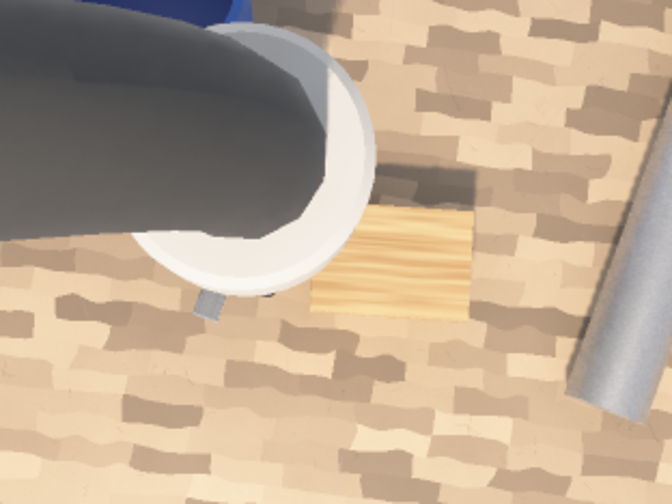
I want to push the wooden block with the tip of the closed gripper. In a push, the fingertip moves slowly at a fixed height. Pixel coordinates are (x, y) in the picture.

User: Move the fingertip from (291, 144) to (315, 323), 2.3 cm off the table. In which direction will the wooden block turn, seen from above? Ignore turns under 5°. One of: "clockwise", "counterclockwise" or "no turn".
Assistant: counterclockwise

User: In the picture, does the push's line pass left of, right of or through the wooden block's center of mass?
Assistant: Left of it

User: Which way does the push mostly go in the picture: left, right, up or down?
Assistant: down
